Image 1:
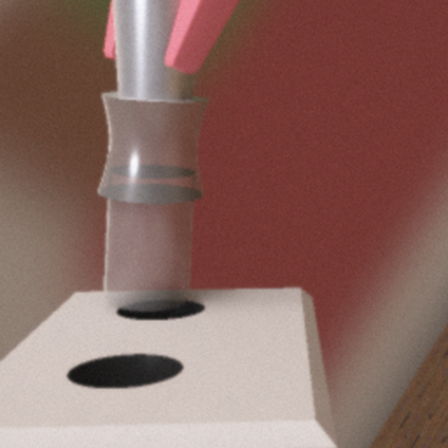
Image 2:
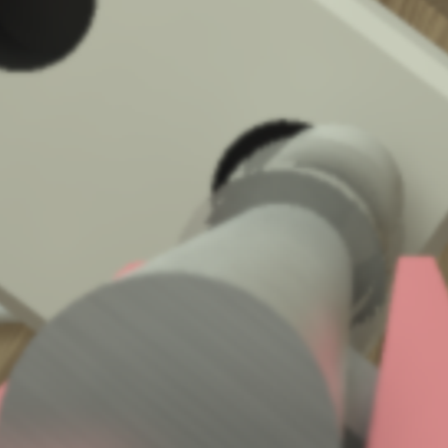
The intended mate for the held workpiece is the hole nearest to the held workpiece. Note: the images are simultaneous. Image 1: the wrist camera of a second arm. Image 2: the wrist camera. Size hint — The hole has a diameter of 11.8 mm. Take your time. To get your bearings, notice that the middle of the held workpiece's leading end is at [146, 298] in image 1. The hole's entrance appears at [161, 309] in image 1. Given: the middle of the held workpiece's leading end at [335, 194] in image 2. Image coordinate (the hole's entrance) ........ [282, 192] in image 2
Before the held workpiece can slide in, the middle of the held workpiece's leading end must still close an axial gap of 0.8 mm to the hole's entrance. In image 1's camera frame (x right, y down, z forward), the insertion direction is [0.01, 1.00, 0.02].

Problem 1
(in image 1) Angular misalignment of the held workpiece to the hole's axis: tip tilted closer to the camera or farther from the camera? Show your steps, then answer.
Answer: If it were straight, the held workpiece would be seen about 78° from end-on
It's seen about 72° from end-on
Its tail end leans 78 - 72 = 6° closer to the camera, so its tip points farther from the camera
So: Farther
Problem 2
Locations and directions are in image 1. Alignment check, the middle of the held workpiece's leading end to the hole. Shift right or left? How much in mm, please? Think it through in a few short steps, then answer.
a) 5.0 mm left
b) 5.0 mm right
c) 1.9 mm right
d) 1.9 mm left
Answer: Tip at [146, 298], hole at [161, 309]
Gap along the axis ≈ 0.8 mm
Pushed straight in, it lands at [146, 303]
Its miss has a component of 14.5 px left
Scale that way ≈ 7.5 px/mm
Offset = 14.5 / 7.5 = 1.9 mm
So: c
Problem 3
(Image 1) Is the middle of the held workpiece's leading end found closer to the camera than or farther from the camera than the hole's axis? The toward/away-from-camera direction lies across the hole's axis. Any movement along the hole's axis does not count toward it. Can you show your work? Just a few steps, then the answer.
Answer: Tip at [146, 298], hole at [161, 309]
Gap along the axis ≈ 0.8 mm
Pushed straight in, it lands at [146, 303]
Its miss has a component of 6.4 px farther from the camera
Scale that way ≈ 1.67 px/mm
Offset = 6.4 / 1.67 = 3.8 mm
So: Farther
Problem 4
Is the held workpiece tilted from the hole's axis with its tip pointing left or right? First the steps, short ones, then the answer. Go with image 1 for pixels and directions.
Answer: Tip at [146, 298]
30 mm back along its center line: [156, 81]
If it were straight, that would be at [143, 80]
The difference has a component of 12.8 px right
At about 7.51 px/mm, that's 12.8 / 7.51 = 1.7 mm
Its tail end leans asin(1.7 / 30) = 3° that way, so its tip points left
So: Left
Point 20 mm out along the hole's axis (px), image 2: [267, 247]
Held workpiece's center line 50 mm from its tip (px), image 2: [207, 389]
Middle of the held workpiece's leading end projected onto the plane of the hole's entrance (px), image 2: [335, 192]
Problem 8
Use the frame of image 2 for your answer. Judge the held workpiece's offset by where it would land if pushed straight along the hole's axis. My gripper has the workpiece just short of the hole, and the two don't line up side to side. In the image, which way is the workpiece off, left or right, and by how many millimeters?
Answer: Right, 4.3 mm
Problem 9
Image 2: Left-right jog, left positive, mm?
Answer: 4.3 mm
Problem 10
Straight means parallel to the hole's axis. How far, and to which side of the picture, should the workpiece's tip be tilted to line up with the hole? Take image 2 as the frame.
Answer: 6° to the left
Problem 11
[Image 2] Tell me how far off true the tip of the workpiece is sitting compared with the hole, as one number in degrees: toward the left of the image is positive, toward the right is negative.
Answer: -6°
